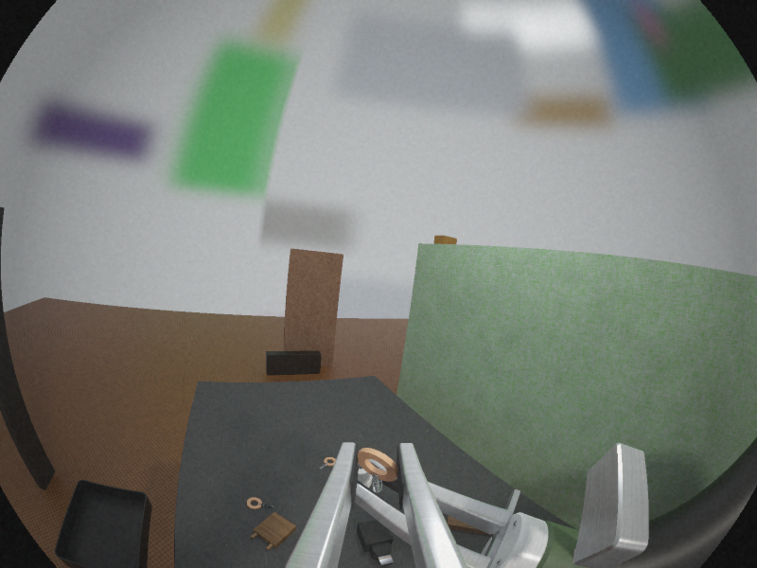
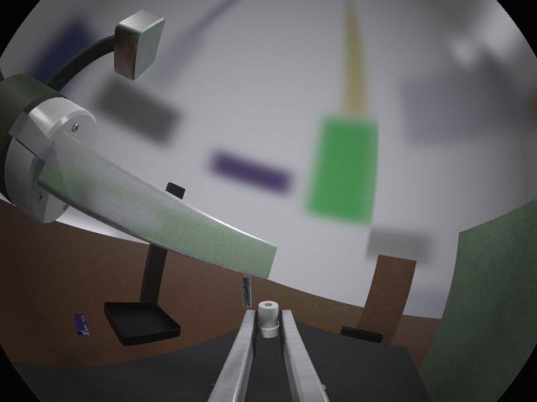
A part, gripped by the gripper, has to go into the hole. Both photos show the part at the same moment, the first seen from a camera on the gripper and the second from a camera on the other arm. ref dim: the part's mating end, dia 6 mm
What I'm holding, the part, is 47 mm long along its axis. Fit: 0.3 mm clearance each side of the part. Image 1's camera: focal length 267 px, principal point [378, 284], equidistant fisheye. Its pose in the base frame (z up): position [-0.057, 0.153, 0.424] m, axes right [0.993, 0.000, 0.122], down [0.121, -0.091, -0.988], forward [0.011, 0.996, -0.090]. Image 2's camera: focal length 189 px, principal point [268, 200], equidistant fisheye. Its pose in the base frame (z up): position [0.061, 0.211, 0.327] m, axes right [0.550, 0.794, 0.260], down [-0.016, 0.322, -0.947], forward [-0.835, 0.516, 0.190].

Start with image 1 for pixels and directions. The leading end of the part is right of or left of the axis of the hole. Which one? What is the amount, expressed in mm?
12.4 mm right

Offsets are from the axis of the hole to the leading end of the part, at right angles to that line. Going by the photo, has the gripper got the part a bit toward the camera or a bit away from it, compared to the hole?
A bit toward the camera, 25.1 mm.

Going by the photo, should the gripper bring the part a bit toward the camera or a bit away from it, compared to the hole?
A bit away from the camera, 25.1 mm.
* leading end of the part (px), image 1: [377, 489]
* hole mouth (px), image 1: [360, 465]
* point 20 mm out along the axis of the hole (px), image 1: [360, 451]
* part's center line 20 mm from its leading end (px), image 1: [377, 476]
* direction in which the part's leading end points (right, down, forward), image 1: [-0.01, 0.94, 0.35]
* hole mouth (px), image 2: [268, 304]
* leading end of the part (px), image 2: [247, 305]
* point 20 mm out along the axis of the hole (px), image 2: [268, 281]
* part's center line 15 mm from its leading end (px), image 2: [246, 285]
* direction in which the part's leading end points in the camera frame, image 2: [0.02, 0.99, -0.14]
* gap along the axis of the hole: 10.7 mm
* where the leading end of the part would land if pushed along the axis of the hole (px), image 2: [248, 319]
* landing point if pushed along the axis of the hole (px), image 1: [376, 494]

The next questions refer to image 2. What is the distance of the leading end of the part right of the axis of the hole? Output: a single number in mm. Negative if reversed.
-15.0

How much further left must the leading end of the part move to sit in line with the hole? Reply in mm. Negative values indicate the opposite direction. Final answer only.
-15.0

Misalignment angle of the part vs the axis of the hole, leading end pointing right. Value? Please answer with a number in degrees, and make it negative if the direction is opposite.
1

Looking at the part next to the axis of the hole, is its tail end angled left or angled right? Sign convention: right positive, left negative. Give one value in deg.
-1

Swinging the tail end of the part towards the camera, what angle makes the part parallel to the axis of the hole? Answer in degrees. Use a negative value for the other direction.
2
